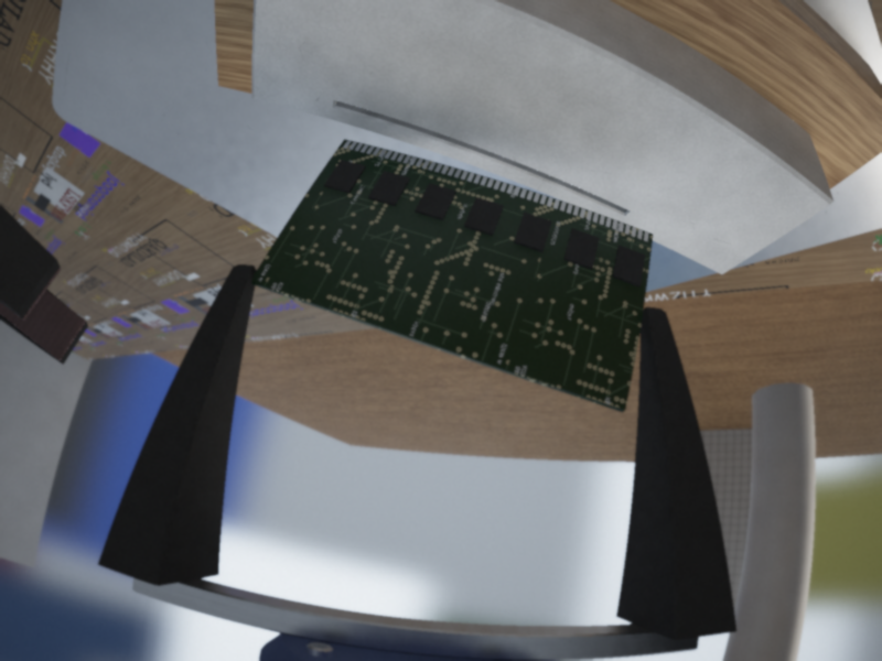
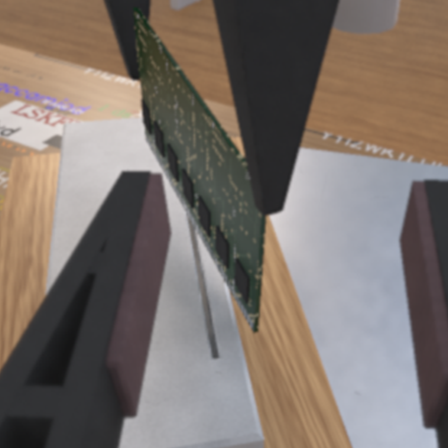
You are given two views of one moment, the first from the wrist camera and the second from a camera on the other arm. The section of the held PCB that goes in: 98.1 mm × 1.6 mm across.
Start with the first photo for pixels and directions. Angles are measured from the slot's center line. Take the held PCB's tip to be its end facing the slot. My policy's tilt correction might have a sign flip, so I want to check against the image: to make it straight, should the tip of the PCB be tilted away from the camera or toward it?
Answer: The tip should be tilted toward the camera.

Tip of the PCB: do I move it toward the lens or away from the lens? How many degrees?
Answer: Toward the lens, 2°

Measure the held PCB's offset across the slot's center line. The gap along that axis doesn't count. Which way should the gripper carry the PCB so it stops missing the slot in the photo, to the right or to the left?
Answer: It should carry it to the left.

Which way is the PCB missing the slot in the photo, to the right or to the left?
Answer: It's missing it to the right.

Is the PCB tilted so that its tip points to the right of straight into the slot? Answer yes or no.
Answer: yes

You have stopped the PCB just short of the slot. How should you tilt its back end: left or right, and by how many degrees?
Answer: Right, 9°

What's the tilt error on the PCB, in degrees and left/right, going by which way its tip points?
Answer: 9° right

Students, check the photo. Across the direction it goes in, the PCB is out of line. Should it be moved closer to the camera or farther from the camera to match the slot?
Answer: Closer

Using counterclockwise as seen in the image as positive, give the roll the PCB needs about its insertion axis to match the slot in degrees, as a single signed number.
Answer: -15

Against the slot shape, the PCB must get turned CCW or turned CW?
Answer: CW
